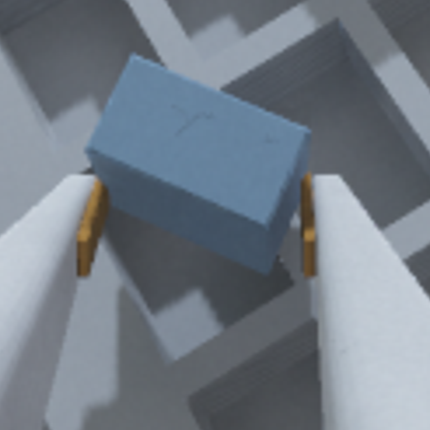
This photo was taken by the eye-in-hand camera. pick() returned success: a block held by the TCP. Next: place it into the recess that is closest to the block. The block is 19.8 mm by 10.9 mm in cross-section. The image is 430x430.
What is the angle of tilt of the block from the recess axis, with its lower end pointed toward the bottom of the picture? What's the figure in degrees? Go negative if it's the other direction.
-5.8

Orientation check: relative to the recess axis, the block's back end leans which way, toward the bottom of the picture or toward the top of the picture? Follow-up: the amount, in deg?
down, 5.8 deg

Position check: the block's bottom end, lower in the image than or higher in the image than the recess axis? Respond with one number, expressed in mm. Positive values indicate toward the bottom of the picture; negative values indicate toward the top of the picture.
-2.5

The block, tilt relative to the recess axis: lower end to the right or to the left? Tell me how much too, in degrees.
left, 8.9 deg

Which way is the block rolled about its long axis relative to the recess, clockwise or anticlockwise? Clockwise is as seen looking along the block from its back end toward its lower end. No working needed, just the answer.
anticlockwise

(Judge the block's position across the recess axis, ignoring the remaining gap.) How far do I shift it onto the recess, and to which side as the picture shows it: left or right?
4.4 mm to the left

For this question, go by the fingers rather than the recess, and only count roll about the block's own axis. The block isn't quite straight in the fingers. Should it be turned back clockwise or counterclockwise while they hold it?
It should be turned back counterclockwise, 23.7 degrees.

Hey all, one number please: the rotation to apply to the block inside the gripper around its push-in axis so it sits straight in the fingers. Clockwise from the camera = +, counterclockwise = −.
-23.7°

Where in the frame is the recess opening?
[178, 230]

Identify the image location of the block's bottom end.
[209, 198]

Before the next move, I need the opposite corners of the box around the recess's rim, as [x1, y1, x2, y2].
[68, 106, 296, 366]

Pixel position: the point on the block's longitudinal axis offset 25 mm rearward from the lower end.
[199, 146]

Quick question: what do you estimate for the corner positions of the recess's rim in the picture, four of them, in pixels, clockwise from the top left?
[68, 180], [189, 106], [296, 284], [166, 366]

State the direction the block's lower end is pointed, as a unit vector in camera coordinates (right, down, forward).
[0.00, 0.39, 0.92]

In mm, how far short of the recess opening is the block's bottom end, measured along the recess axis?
4.1 mm

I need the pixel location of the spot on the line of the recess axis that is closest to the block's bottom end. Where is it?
[171, 220]

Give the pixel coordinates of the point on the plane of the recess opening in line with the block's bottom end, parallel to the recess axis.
[215, 208]

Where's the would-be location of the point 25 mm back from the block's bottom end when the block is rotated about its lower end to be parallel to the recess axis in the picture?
[161, 122]

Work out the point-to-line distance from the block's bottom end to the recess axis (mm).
5.1 mm
